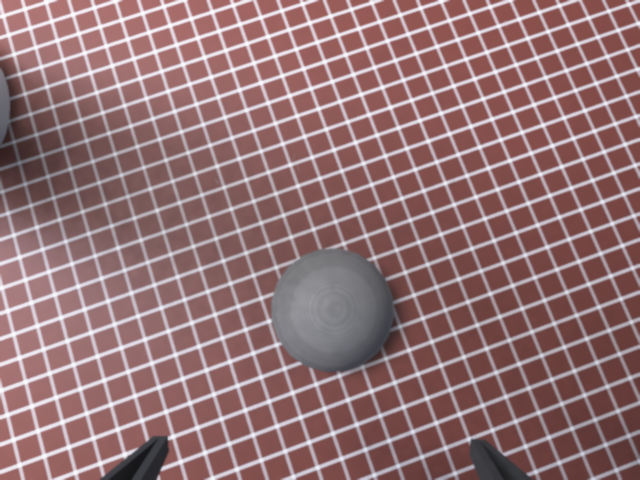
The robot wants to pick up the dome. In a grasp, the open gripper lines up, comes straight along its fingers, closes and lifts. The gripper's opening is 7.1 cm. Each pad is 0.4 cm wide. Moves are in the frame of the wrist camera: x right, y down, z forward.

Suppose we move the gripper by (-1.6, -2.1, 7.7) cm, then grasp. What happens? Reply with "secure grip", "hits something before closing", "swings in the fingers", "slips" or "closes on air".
hits something before closing

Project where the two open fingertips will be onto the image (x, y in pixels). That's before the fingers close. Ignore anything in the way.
(190, 307) and (368, 309)

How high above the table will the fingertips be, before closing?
1.7 cm
